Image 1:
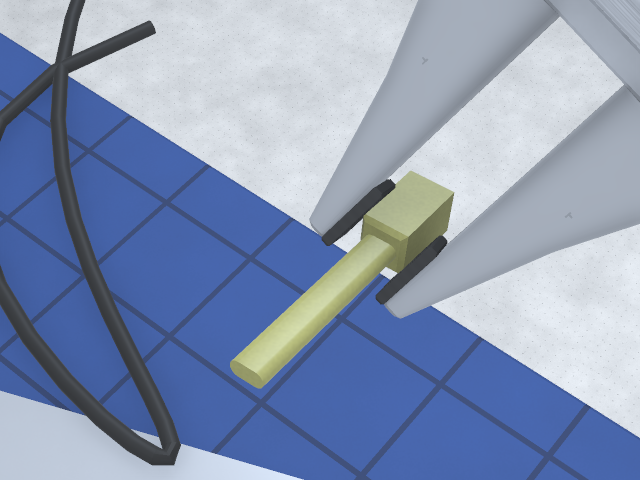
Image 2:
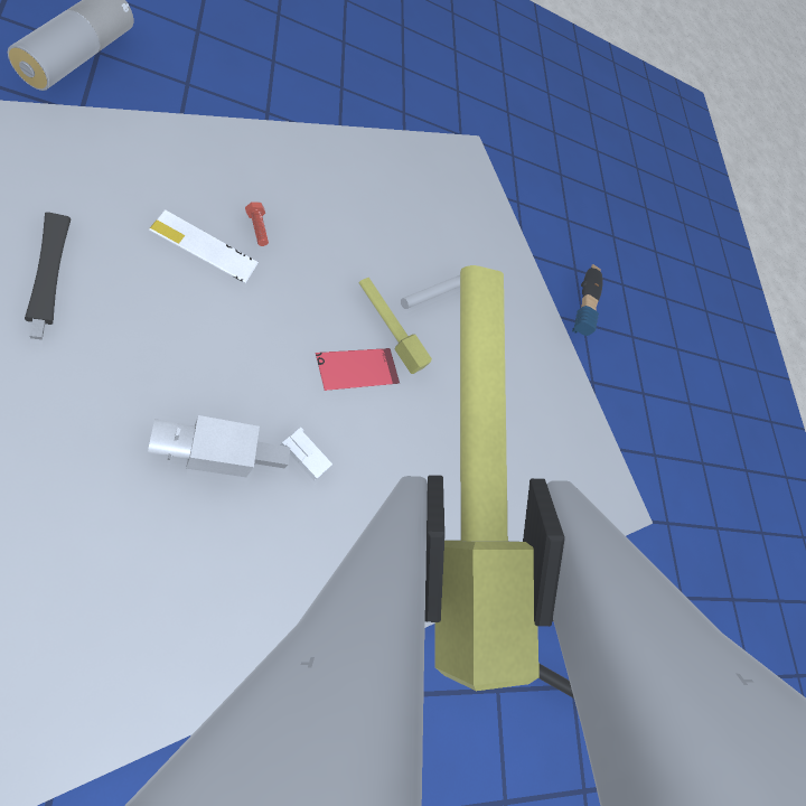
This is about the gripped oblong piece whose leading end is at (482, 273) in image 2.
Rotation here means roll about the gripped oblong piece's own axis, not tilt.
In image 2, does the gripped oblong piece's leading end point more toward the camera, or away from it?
away

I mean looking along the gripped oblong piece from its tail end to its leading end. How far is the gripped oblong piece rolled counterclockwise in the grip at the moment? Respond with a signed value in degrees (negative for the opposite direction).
-27.4
